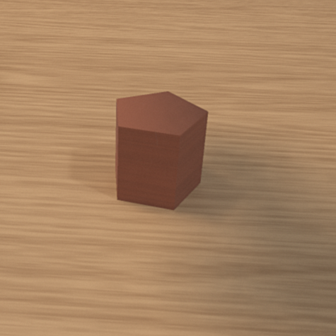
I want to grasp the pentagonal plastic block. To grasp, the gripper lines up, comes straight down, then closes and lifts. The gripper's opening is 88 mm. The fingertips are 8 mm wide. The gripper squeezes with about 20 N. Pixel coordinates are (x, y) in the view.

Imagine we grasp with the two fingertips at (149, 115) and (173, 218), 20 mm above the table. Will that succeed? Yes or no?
Yes
